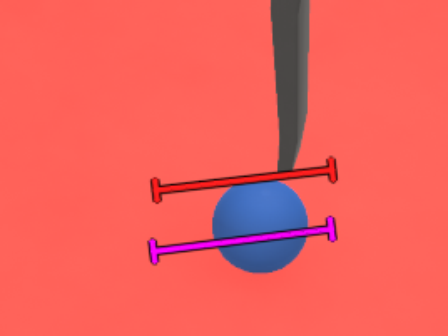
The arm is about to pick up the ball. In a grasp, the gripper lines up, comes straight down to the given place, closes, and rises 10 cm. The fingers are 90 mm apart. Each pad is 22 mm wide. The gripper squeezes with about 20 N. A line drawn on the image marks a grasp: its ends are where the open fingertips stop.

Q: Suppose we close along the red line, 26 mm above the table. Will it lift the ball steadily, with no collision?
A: No.
